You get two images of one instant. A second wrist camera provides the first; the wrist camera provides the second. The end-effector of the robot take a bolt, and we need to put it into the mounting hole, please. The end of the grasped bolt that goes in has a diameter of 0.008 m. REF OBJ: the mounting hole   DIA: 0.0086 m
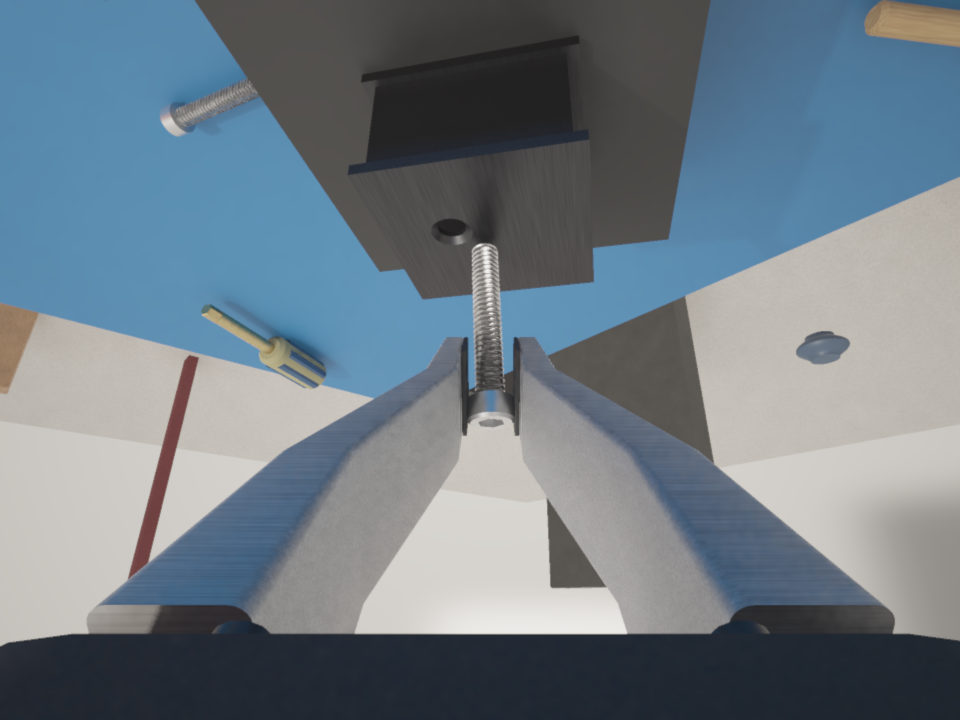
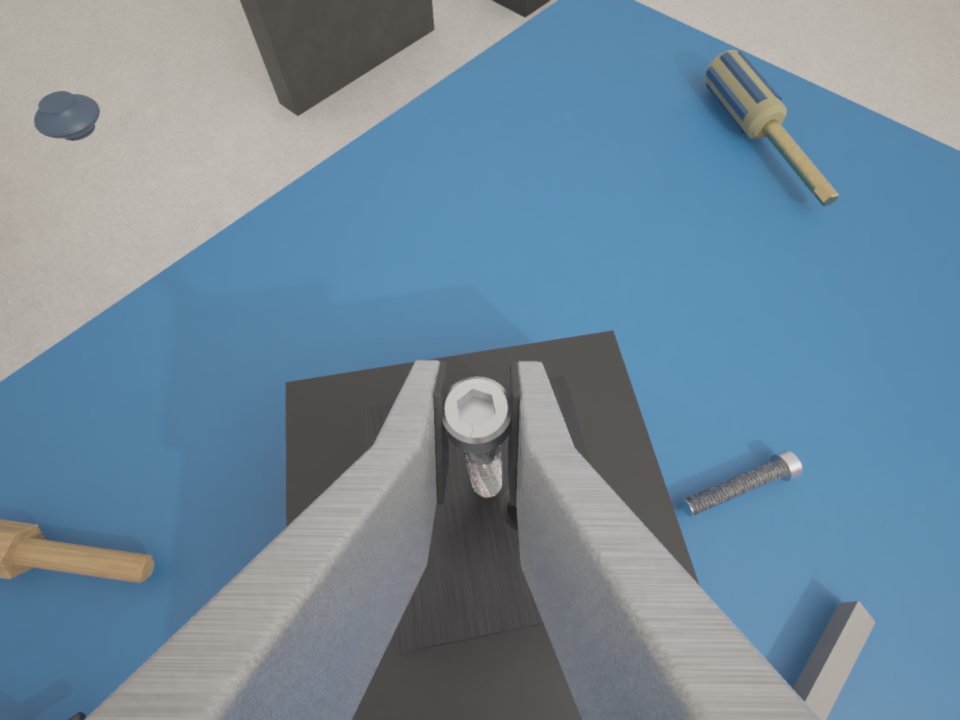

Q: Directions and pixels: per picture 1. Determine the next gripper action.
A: Move the bolt 9.9 mm to the left and 5.2 mm nearer to the camera. Then slide it straight in.
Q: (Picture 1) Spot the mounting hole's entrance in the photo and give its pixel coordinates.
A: x=451, y=232
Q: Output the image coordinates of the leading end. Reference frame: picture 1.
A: x=484, y=250
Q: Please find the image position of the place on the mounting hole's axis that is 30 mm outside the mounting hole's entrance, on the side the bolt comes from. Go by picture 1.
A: x=448, y=322
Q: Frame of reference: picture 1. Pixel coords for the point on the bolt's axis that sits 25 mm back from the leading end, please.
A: x=487, y=322
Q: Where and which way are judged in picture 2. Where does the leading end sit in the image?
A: x=487, y=482
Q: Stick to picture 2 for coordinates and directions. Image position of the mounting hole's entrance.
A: x=523, y=507
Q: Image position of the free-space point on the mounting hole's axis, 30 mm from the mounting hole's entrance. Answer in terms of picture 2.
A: x=532, y=475
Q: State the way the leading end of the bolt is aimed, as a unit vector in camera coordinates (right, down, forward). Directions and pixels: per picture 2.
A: [0.03, 0.45, 0.89]
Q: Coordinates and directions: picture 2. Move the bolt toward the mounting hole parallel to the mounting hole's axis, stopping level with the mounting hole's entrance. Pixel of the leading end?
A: x=487, y=485
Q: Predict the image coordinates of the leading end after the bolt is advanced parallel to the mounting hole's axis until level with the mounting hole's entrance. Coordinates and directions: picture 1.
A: x=484, y=244
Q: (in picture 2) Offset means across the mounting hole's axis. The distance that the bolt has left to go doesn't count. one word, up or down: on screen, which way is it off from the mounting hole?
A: up
